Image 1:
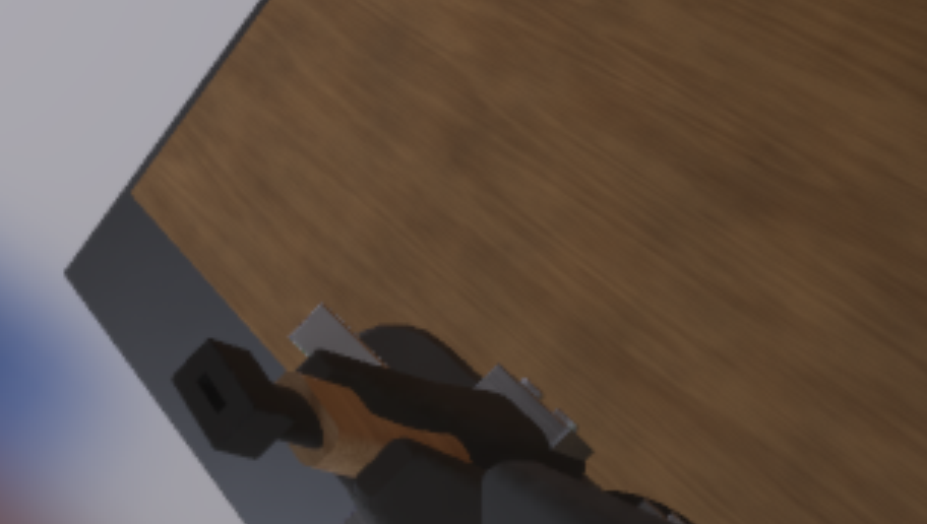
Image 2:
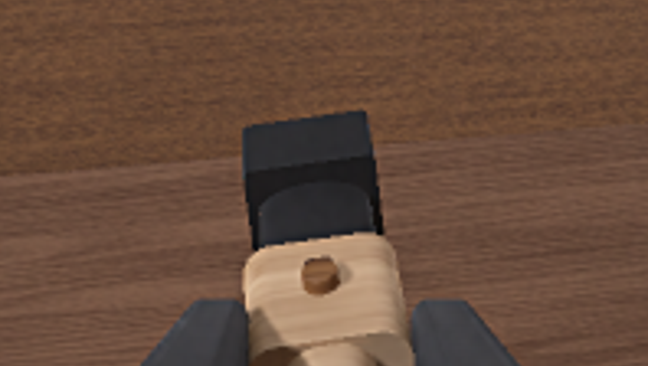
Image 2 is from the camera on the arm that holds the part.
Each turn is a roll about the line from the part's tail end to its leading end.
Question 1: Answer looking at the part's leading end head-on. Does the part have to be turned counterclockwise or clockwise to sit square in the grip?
Counterclockwise

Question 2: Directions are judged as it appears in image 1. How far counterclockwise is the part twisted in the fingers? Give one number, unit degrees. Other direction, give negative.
-7

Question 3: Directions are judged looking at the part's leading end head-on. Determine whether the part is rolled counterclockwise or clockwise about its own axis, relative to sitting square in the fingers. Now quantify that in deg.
7° clockwise
